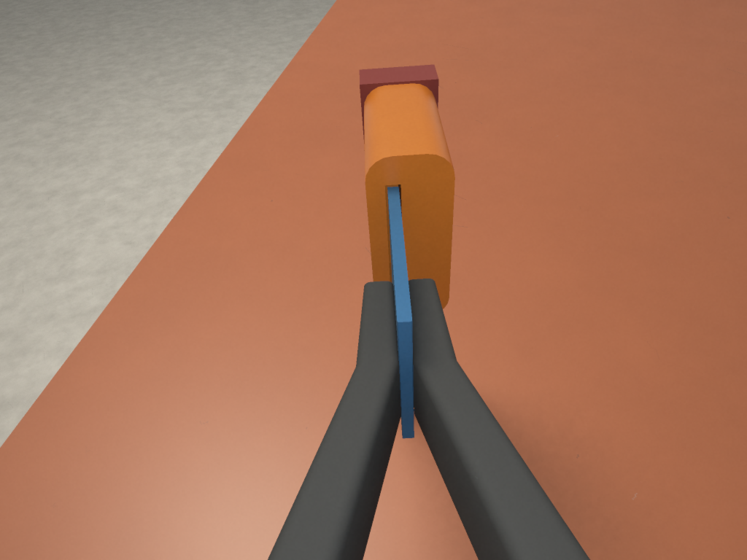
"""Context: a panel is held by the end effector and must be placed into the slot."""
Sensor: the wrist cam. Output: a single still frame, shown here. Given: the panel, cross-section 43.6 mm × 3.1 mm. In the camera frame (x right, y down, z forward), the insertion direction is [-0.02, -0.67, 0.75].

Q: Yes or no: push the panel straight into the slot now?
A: Yes. It's lined up and straight, so guide it straight in.
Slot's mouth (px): (395, 249)
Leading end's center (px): (395, 248)
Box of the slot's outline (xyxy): [384, 184, 404, 302]
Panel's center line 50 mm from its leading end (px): (406, 383)
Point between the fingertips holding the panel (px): (400, 312)
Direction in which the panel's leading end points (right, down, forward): [-0.02, -0.67, 0.75]
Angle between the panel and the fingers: 0°
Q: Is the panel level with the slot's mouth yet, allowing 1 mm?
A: Yes
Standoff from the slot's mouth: 0 mm
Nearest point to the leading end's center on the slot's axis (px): (395, 249)
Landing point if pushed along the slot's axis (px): (395, 248)
